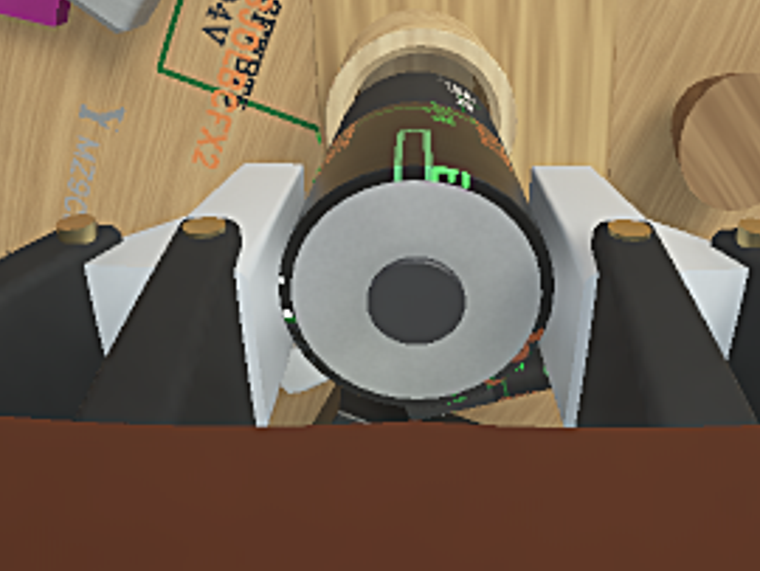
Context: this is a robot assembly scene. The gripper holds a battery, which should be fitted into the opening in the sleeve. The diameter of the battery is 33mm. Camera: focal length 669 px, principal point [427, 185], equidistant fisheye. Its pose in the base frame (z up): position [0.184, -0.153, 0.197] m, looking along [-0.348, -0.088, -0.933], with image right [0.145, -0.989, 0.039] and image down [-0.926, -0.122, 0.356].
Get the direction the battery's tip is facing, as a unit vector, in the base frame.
[-0.02, -0.03, -1.00]

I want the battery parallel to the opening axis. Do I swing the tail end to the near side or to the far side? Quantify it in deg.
1.5° to the far side

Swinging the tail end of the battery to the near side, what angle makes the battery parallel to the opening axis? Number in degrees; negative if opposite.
-1.5

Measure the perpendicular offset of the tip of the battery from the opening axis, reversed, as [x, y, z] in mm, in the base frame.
[-0.2, -1.5, 0.0]

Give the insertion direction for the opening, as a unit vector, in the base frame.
[0.00, 0.00, -1.00]
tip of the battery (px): [417, 151]
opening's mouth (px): [421, 124]
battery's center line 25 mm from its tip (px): [416, 193]
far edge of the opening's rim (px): [427, 191]
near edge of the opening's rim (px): [414, 54]
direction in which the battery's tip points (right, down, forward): [-0.01, -0.33, 0.94]
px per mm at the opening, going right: 4.3
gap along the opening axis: 21 mm
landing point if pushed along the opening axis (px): [415, 123]
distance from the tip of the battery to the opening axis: 1 mm
